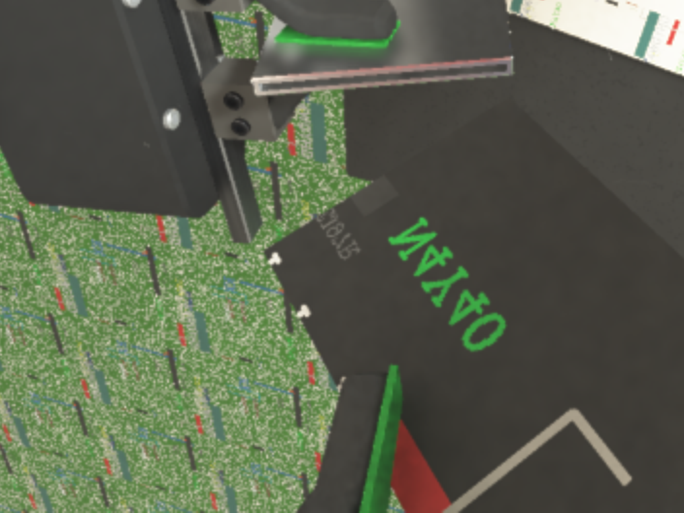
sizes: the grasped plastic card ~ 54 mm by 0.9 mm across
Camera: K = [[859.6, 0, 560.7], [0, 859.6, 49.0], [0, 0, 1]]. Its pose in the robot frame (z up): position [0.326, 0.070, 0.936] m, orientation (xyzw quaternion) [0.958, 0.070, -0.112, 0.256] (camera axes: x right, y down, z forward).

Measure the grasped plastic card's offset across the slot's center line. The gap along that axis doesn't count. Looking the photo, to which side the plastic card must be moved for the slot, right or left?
Left

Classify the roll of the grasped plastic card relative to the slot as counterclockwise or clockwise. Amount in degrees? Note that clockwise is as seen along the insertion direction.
Counterclockwise, 12.2°

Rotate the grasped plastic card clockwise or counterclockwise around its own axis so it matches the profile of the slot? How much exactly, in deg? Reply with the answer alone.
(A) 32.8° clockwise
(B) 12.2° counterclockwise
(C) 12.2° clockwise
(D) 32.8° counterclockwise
C

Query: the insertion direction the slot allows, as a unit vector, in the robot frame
[-0.35, 0.00, -0.94]

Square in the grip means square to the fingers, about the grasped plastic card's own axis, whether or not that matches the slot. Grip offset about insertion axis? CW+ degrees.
-13.1°

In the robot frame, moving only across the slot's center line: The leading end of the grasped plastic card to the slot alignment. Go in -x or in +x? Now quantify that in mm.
-x, 3.7 mm

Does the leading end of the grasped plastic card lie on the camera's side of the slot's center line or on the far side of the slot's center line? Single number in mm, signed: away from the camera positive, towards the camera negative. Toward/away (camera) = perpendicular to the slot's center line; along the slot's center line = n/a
-1.0

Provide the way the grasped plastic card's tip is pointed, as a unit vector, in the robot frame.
[-0.76, -0.01, -0.65]

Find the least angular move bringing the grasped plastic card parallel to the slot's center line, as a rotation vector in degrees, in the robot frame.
[0, -29, 0]

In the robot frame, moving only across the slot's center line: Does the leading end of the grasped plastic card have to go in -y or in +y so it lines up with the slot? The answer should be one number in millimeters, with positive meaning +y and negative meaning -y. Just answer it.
-0.5

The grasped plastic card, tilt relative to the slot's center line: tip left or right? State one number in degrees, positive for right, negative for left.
-28.6
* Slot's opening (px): (384, 77)
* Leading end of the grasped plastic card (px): (392, 170)
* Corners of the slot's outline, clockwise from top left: (260, 83), (505, 63), (505, 71), (262, 91)
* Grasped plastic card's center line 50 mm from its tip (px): (536, 350)
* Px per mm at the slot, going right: 4.5
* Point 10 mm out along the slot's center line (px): (381, 102)
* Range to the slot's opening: 19.7 cm
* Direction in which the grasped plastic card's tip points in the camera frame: [-0.57, -0.45, 0.69]
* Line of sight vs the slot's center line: 32.9°
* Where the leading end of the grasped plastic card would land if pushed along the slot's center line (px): (402, 75)
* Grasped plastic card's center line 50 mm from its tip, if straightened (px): (370, 393)
